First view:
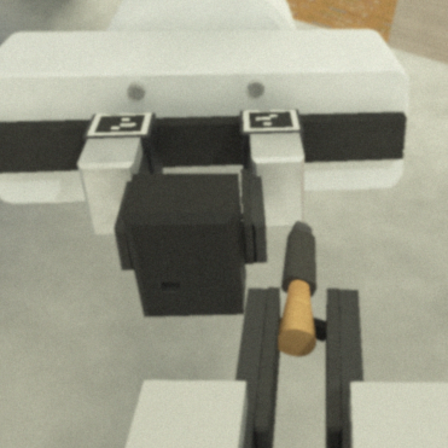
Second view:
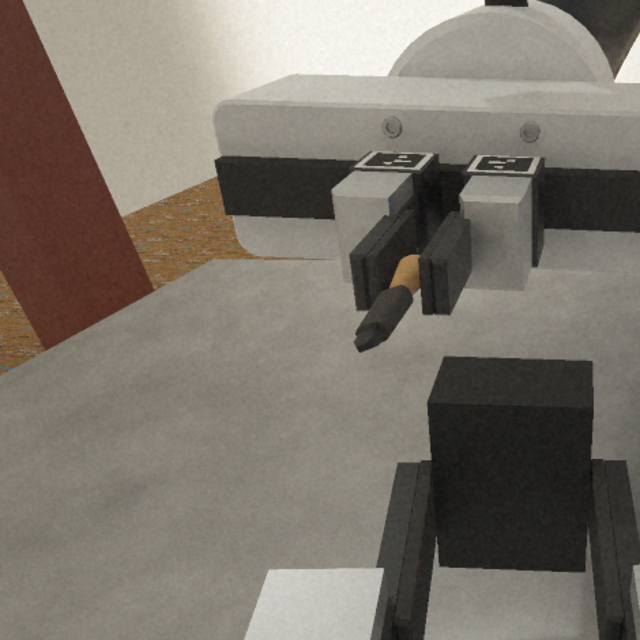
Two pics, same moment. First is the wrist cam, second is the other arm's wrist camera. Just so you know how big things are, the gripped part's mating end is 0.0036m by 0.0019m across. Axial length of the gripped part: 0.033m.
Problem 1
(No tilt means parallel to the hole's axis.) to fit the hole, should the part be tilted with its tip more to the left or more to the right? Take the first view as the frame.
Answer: left

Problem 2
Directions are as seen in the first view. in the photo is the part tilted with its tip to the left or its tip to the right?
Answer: right

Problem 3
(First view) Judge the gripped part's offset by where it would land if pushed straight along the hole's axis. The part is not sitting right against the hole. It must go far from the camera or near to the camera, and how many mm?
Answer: Far from the camera, by 21.1 mm.

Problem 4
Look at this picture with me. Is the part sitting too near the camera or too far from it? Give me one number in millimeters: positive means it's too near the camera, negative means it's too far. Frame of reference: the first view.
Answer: +21.1 mm

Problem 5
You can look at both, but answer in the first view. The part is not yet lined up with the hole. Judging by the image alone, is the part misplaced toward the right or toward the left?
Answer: Toward the right

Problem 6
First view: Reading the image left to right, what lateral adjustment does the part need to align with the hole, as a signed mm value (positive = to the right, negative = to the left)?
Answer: -25.6 mm

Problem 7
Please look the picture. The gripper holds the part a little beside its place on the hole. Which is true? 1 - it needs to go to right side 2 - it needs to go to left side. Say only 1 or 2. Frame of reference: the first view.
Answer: 2

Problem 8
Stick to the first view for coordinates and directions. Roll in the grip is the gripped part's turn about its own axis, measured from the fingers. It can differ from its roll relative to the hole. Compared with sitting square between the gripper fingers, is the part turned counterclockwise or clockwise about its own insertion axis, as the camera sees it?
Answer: Clockwise

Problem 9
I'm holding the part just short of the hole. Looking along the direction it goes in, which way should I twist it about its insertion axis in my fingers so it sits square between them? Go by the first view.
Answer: Counterclockwise

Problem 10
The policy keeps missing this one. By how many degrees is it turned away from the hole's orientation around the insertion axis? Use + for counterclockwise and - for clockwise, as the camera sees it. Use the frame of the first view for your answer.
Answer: -23°

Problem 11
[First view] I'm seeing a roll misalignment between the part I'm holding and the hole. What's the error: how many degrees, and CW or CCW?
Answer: 23° CW

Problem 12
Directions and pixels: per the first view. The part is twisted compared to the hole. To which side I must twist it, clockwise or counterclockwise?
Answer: Counterclockwise
